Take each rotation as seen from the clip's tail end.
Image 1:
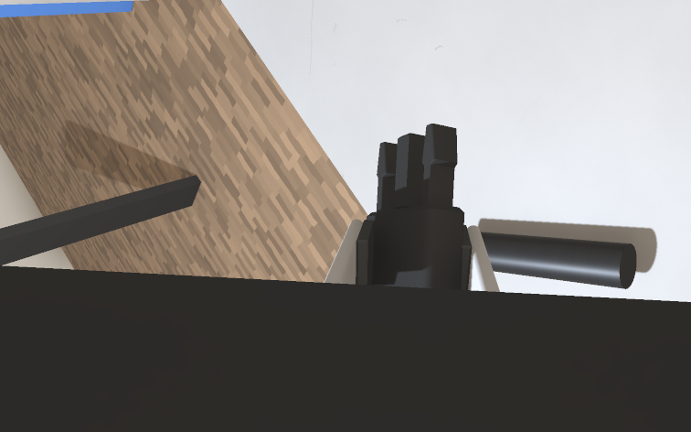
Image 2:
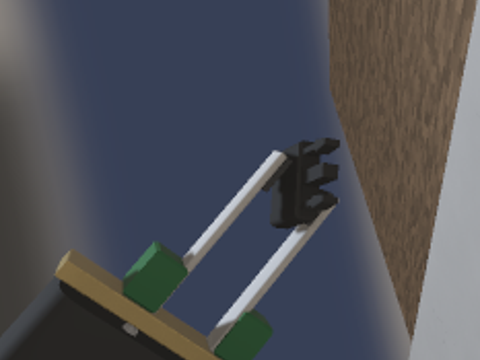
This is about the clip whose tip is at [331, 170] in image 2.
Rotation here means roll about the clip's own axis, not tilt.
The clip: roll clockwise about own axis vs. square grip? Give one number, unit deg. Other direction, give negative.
30
